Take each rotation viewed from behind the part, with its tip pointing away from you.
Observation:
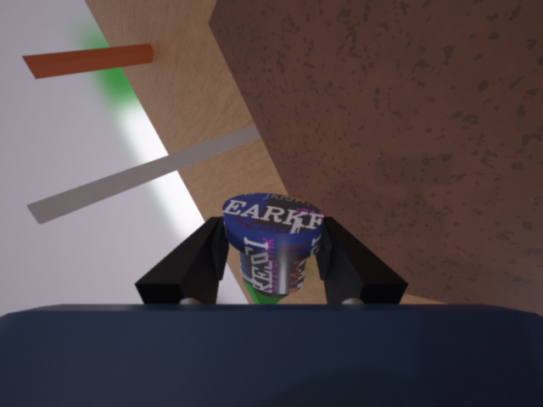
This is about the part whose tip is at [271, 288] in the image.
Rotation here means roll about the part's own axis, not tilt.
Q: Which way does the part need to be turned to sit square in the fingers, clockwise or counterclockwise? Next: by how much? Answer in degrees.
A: counterclockwise, 17°
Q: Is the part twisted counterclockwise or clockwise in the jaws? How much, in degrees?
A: clockwise, 17°
